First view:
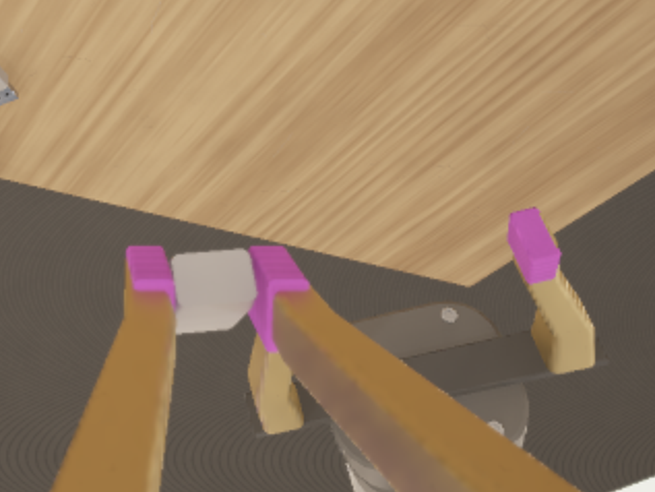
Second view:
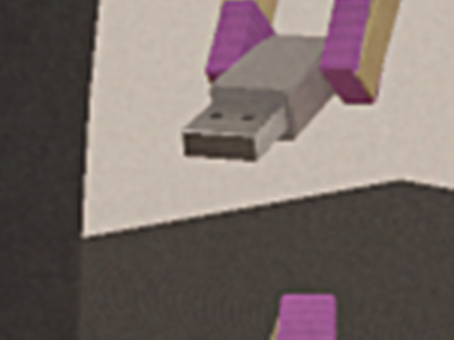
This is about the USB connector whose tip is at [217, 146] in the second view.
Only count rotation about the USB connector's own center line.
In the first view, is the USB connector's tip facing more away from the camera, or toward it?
Away
